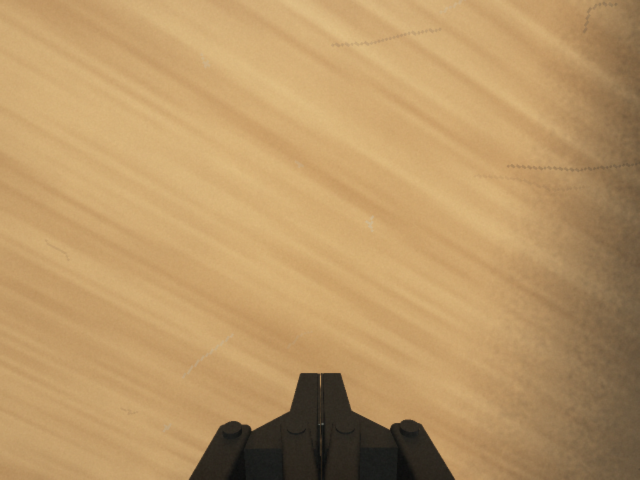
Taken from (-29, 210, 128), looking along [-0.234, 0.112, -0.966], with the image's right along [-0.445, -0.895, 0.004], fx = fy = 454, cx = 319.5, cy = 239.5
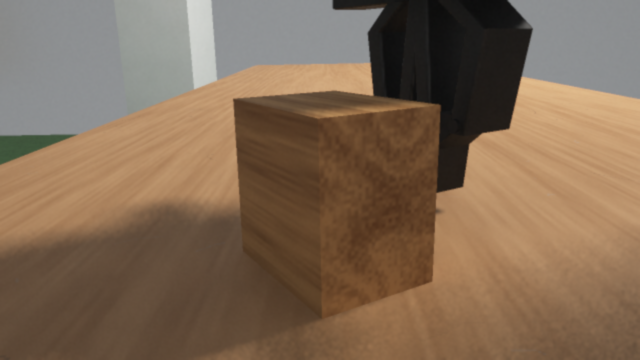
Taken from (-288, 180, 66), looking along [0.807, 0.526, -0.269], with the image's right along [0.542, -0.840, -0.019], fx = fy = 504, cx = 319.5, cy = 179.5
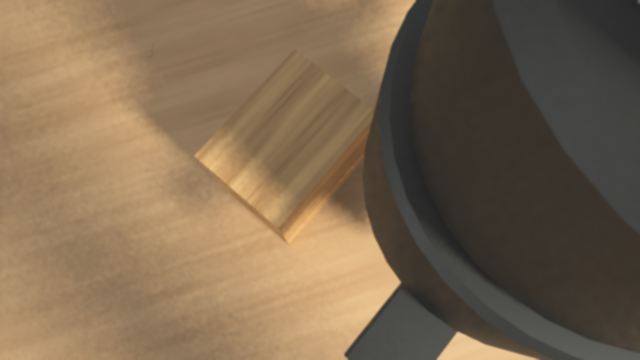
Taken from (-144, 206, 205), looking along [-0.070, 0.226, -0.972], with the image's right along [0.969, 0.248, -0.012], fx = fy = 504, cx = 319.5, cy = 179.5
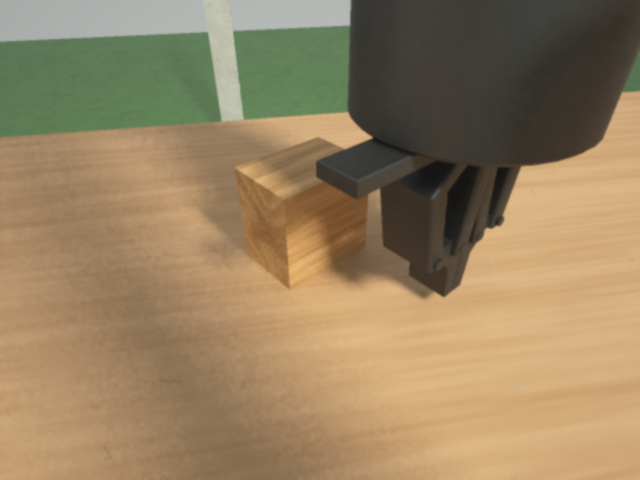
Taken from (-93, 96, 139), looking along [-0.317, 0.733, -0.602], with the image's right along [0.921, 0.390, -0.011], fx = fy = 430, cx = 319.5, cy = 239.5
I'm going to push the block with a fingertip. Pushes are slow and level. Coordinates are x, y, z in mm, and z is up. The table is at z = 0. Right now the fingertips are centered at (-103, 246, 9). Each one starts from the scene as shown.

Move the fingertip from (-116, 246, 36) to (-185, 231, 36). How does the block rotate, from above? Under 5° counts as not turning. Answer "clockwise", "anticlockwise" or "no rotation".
clockwise

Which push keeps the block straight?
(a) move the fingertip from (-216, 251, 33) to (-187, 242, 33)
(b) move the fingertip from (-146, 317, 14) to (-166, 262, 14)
(b)

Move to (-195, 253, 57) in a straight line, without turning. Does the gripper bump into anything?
Yes.

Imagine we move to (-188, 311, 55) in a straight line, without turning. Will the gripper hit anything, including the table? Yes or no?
Yes
